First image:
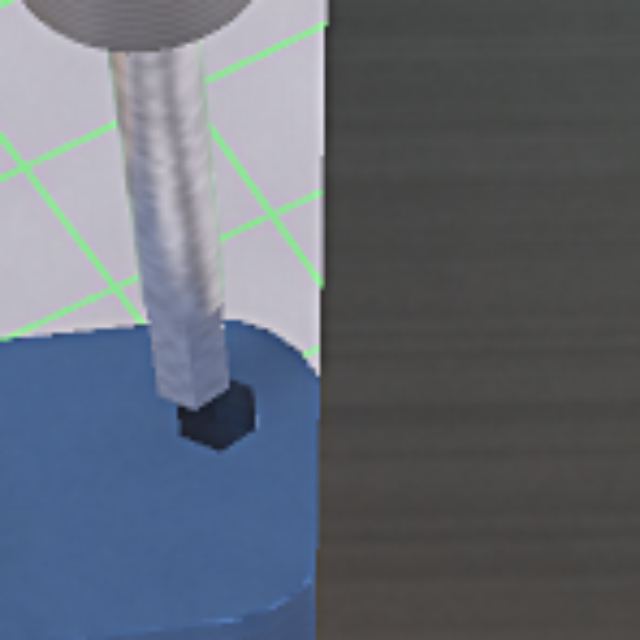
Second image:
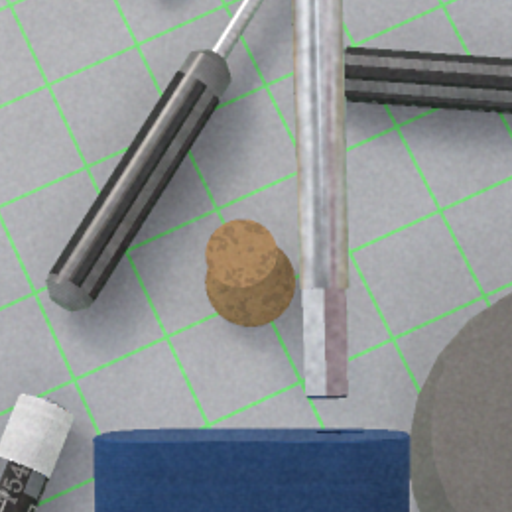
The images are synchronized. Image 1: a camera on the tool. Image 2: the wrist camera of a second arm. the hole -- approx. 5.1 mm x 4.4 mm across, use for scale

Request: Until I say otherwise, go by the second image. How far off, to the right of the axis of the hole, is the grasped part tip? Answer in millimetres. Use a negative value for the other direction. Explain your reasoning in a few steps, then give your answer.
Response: Tip at [327, 397], hole at [340, 432]
Gap along the axis ≈ 3.2 mm
Pushed straight in, it lands at [327, 431]
Its miss has a component of 12.5 px left
Scale that way ≈ 10.69 px/mm
Offset = 12.5 / 10.69 = 1.2 mm
Answer: -1.2
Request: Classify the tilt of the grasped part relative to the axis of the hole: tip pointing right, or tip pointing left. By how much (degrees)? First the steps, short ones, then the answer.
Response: Tip at [327, 397]
30 mm back along its center line: [318, 63]
If it were straight, that would be at [325, 64]
The difference has a component of 7.2 px left
At about 11.08 px/mm, that's 7.2 / 11.08 = 0.6 mm
Its back end leans asin(0.6 / 30) = 1° that way, so its tip points right
Answer: 1° right
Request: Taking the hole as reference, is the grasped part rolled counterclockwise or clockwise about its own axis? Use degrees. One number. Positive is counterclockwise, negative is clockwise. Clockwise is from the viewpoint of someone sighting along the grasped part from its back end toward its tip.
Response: 0
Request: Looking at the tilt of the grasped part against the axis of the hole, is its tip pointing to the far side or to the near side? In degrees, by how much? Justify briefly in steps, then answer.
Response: If it were straight, the grasped part would be seen about 88° from end-on
It's seen about 86° from end-on
Its back end leans 88 - 86 = 2° to the near side, so its tip points to the far side
Answer: 2° to the far side
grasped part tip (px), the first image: [192, 375]
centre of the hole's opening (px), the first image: [216, 411]
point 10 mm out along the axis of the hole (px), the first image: [211, 321]
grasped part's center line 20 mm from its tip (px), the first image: [171, 191]
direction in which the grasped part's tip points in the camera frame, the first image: [0.01, 0.65, 0.76]
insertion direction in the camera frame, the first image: [-0.01, 0.67, 0.74]
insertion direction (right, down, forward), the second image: [0.00, 0.99, 0.14]
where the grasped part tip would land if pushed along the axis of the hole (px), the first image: [194, 403]
